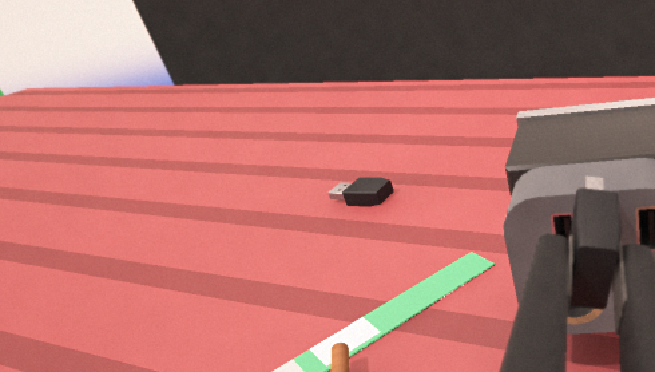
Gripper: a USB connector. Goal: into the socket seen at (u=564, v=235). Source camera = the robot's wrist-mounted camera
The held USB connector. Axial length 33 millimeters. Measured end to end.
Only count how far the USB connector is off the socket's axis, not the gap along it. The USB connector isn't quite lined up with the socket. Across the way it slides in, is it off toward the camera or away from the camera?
toward

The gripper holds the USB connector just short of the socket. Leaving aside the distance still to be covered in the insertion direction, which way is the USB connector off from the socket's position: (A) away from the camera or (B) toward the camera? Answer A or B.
B

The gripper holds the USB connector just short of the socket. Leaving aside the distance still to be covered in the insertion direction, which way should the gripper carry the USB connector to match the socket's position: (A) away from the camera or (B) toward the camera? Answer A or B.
A

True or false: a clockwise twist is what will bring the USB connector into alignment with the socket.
False

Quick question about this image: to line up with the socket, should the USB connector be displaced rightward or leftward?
It should be displaced leftward.

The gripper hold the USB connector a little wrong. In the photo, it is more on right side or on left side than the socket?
Right side
